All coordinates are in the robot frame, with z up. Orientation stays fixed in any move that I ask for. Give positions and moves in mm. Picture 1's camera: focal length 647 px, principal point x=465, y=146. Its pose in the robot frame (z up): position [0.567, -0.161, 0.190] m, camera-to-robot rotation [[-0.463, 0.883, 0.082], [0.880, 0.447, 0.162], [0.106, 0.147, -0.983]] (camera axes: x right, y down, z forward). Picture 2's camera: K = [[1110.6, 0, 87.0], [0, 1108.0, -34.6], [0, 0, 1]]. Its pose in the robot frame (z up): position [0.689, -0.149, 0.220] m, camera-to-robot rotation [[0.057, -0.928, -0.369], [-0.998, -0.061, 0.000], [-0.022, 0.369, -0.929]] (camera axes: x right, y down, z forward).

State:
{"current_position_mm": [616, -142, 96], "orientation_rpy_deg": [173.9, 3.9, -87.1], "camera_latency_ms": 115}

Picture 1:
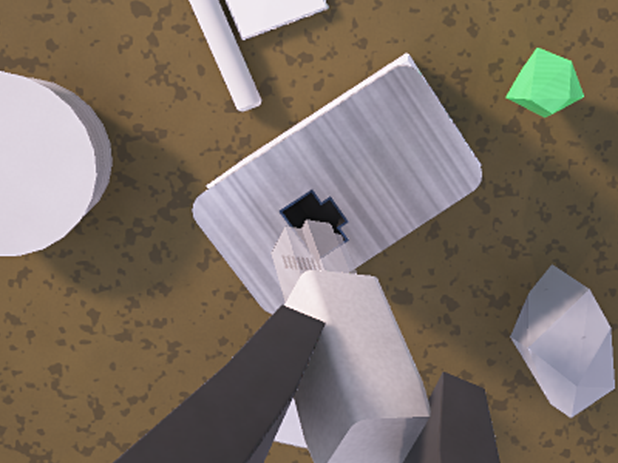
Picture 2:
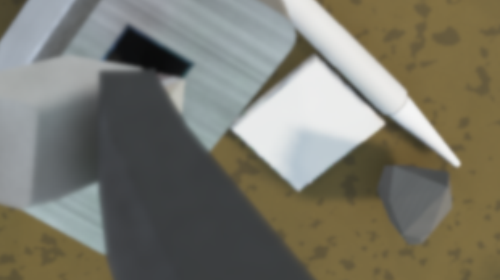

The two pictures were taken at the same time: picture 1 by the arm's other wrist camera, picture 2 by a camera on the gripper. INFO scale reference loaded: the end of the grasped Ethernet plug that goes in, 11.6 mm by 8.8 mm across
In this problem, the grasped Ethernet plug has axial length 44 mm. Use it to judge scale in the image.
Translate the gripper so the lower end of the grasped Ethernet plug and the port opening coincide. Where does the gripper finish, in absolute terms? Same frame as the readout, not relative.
[616, -142, 85]
